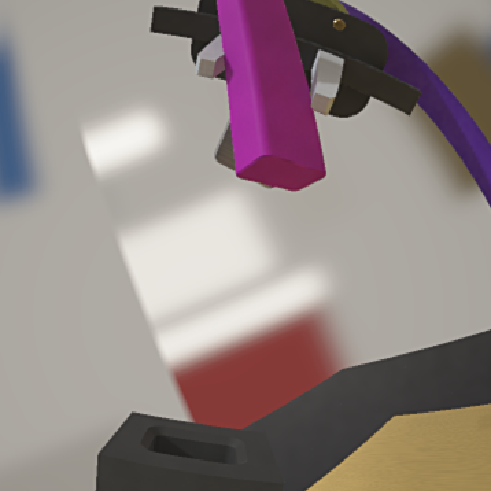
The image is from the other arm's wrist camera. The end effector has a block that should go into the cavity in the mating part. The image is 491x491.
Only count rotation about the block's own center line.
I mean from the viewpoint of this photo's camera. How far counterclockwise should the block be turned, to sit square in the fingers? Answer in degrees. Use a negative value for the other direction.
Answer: 28
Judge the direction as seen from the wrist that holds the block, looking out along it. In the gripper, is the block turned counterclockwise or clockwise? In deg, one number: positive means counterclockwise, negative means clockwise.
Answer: 28
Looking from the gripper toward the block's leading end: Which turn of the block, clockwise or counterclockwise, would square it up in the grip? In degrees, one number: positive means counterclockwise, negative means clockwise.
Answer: -28
